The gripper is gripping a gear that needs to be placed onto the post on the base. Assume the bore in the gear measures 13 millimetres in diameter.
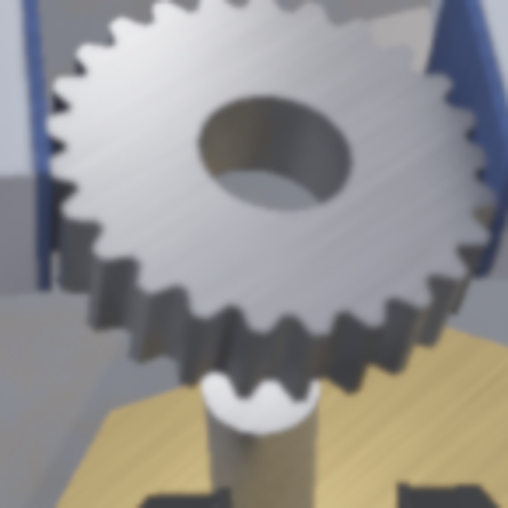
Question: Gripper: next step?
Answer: Tilt the gear's rear end 9.3° to the left, pivoting on its bottom. Then slide it straight on.
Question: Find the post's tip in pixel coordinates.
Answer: (261, 383)
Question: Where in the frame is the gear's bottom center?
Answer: (258, 226)
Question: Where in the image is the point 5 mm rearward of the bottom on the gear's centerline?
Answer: (267, 186)
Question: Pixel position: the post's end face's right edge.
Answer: (319, 382)
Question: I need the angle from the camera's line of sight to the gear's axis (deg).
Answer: 42.7°
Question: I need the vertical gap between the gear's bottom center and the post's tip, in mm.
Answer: 23 mm
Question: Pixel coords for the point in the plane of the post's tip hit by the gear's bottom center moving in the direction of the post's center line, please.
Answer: (260, 381)
